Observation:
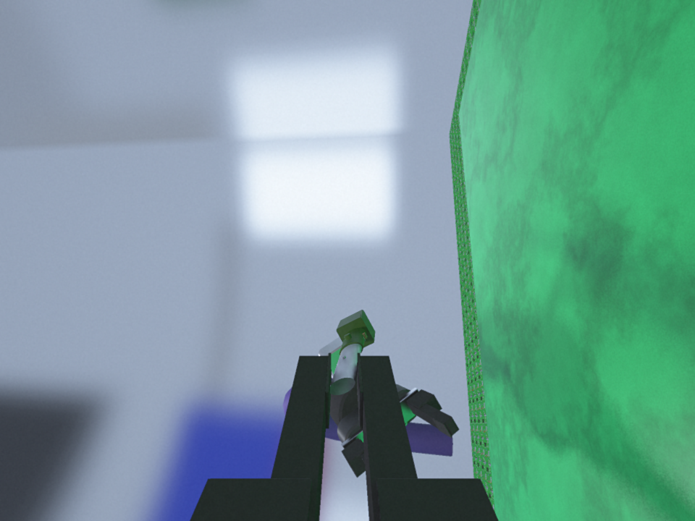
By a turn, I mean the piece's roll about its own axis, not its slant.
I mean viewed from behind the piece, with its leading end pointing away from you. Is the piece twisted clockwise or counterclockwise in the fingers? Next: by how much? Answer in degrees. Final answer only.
28.9 degrees counterclockwise
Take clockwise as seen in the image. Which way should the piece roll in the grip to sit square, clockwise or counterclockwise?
clockwise
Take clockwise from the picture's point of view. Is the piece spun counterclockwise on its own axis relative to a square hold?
yes
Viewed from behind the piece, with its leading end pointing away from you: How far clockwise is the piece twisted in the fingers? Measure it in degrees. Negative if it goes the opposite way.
-28.9
